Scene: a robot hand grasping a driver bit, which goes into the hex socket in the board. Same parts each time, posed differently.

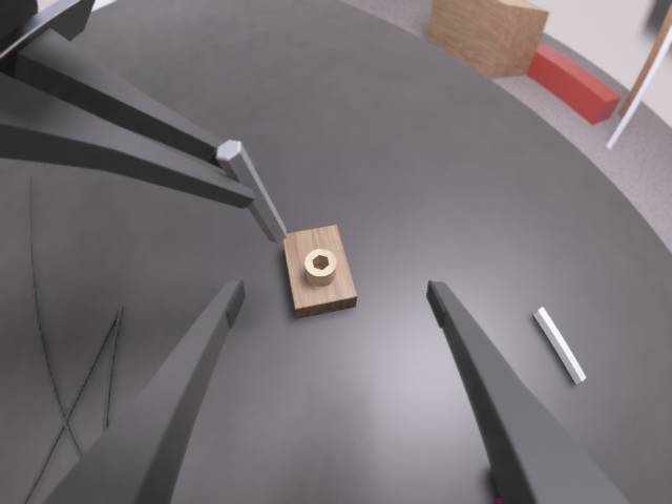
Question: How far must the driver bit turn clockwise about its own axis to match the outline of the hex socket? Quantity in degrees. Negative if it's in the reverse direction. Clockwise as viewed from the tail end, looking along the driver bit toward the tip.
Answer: -5
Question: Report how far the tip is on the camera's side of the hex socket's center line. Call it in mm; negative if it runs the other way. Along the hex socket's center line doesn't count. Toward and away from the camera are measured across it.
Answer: 0.0
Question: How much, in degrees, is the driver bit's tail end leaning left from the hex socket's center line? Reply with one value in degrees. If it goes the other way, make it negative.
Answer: 9
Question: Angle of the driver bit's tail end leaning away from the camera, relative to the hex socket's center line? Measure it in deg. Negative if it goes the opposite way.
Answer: -5
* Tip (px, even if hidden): (278, 235)
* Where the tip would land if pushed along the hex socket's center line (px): (285, 267)
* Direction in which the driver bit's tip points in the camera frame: [0.13, 0.42, 0.90]

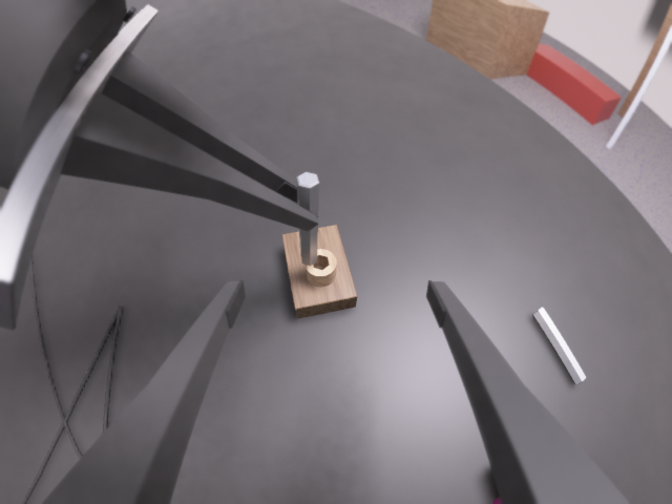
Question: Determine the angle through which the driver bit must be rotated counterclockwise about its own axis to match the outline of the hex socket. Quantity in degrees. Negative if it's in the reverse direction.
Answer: 0
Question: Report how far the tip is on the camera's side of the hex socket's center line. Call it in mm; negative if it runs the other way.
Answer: -1.4
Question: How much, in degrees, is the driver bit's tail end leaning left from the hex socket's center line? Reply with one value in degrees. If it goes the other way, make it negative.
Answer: -3
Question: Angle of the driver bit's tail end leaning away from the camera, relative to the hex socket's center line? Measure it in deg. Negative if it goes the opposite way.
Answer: 2
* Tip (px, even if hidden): (308, 259)
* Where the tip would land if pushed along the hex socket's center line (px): (309, 260)
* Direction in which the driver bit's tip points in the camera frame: [-0.06, 0.56, 0.83]

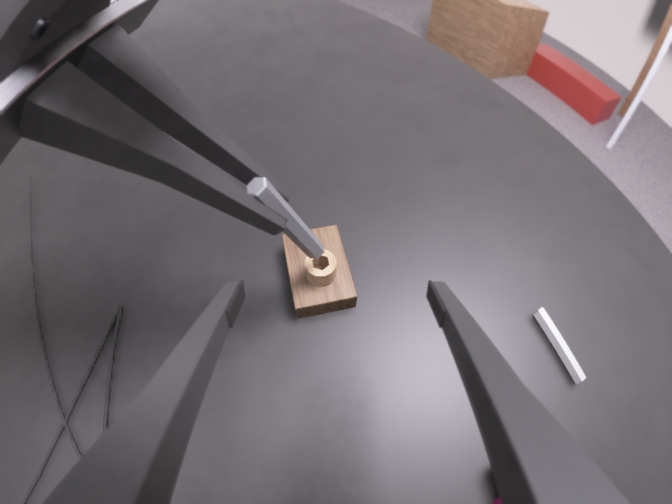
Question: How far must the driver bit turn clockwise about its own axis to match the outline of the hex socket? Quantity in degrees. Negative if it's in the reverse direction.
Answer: 0
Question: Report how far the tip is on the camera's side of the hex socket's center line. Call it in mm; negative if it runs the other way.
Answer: 1.1
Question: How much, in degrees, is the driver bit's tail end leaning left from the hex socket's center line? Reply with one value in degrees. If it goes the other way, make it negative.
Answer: 21
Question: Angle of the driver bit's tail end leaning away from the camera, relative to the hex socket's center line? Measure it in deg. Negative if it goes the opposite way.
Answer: -5
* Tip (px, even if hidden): (316, 251)
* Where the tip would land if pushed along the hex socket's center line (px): (317, 264)
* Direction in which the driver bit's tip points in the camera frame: [0.33, 0.40, 0.85]
